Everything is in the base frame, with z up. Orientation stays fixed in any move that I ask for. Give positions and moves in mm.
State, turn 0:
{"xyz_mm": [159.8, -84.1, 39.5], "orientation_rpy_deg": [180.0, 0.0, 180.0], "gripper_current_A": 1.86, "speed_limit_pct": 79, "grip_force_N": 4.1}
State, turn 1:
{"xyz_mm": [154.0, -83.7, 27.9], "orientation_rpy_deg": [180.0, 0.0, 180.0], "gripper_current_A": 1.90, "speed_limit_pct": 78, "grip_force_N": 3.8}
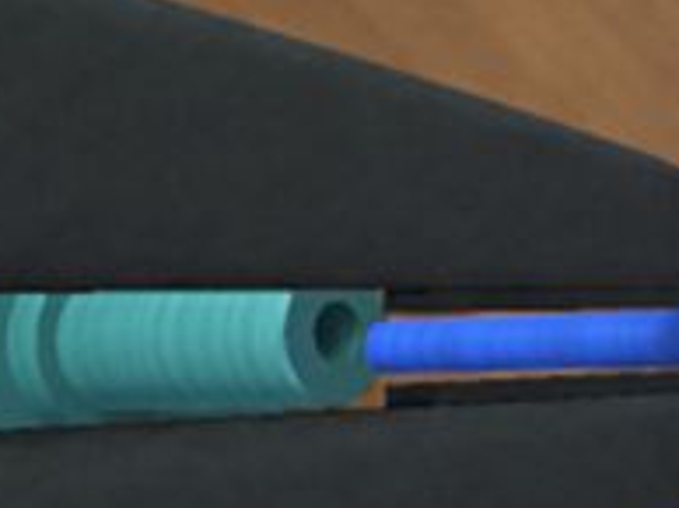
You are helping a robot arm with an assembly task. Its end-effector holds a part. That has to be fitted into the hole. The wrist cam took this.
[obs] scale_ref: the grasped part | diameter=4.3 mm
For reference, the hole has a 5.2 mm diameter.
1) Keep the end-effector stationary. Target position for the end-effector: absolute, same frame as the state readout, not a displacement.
[154.0, -83.7, 27.9]
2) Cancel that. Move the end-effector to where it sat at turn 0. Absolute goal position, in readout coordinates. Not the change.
[159.8, -84.1, 39.5]
